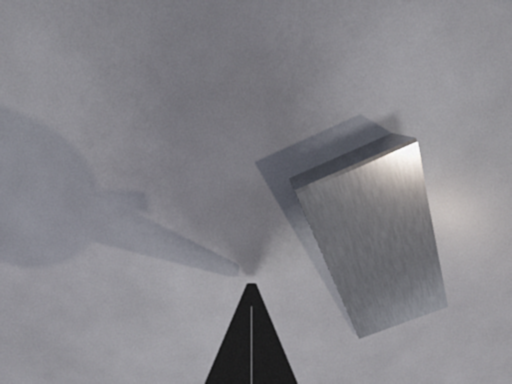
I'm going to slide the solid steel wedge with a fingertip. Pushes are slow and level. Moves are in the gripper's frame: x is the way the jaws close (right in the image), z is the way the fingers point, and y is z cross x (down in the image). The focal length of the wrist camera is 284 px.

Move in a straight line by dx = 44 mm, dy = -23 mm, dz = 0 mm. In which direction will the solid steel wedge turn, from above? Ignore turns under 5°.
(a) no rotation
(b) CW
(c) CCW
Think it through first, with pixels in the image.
The push goes from [251, 288] to [340, 249].
In the image, it goes mostly right.
The center of mass is at [370, 230]. Projected to the push's height, it's at [373, 233].
The push's line passes through the center of mass.
Pushing right, through the center of mass, slides it with almost no turn.
Answer: a
